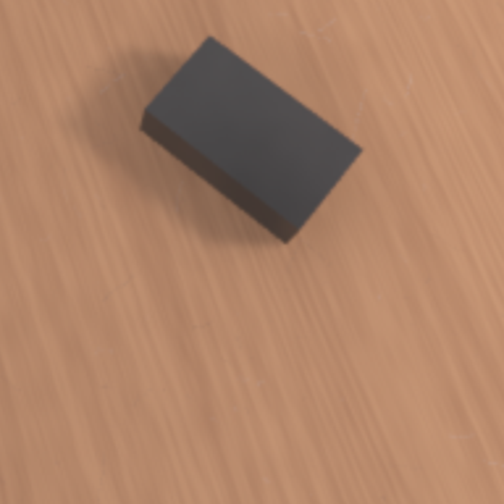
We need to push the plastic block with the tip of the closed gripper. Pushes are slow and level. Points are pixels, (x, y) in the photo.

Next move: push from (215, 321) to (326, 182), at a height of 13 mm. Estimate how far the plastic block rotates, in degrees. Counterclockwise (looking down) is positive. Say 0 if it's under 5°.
32
